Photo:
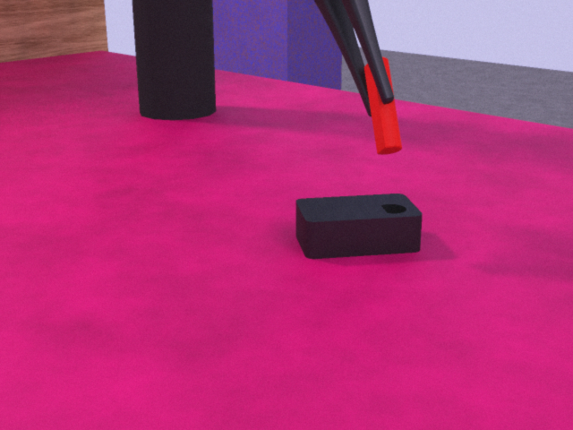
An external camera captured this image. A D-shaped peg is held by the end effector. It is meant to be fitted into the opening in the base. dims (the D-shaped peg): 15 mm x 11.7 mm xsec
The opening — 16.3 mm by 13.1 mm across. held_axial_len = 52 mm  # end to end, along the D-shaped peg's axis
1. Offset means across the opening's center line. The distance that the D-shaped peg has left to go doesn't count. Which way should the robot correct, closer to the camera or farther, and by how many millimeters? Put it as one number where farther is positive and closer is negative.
+10 mm

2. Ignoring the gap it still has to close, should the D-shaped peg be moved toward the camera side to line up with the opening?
No

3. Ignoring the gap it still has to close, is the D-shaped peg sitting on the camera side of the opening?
Yes

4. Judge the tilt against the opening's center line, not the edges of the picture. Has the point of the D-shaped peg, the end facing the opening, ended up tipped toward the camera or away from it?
Toward the camera

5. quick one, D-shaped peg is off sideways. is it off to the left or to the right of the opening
to the left

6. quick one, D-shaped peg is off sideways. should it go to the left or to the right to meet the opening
to the right

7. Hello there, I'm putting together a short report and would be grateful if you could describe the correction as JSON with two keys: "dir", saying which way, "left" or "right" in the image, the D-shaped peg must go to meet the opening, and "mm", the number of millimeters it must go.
{"dir": "right", "mm": 3}

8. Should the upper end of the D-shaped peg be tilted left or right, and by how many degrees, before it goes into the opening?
Right, 11 degrees

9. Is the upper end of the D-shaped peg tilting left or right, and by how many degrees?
Left, 11 degrees

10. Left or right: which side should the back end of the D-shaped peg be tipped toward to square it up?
Right
